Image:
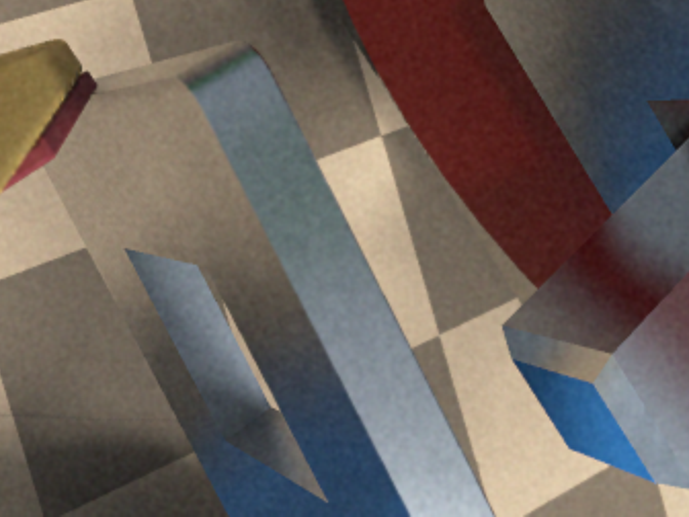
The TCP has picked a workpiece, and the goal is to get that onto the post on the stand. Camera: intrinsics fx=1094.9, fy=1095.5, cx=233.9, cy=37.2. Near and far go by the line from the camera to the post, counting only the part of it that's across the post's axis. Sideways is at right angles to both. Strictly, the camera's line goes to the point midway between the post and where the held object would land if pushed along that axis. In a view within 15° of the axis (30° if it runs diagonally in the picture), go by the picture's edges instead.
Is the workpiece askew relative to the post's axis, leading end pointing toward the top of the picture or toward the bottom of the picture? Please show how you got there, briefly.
Leading end at (267, 328)
10 mm back along its center line: (184, 385)
If it were straight, that would be at (191, 396)
The difference has a component of 11.3 px toward the top of the picture
At about 10.6 px/mm, that's 11.3 / 10.6 = 1.1 mm
Its back end leans asin(1.1 / 10) = 6° that way, so its leading end points toward the bottom of the picture
Final answer: down

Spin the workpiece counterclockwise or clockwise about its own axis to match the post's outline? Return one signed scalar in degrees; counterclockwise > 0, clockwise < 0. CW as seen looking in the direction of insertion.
-1

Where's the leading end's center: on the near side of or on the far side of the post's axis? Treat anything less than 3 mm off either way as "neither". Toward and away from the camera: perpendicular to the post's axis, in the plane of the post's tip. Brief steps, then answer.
Leading end at (267, 328), post at (580, 418)
Gap along the axis ≈ 14.7 mm
Pushed straight on, it lands at (371, 235)
Its miss has a component of 24.0 px to the far side
Scale that way ≈ 3.7 px/mm
Offset = 24.0 / 3.7 = 6.5 mm
Final answer: far side

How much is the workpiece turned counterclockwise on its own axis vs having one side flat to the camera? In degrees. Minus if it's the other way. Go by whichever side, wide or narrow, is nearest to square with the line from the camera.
-20
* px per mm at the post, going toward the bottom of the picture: 12.0
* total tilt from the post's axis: 7°
